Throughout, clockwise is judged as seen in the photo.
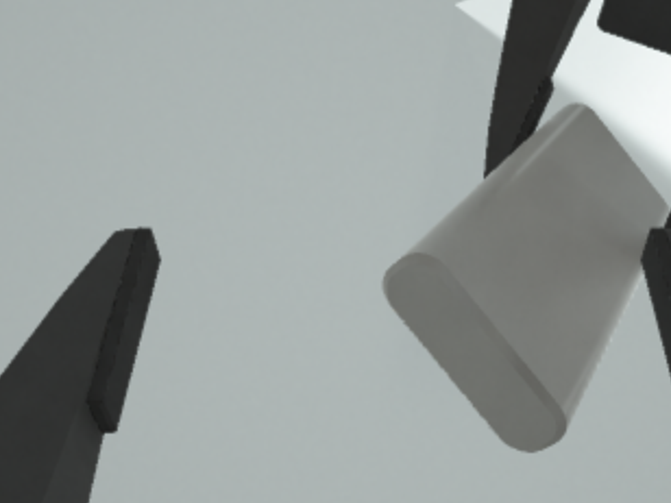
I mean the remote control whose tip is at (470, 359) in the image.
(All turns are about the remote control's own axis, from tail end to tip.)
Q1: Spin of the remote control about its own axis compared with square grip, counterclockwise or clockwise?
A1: Clockwise
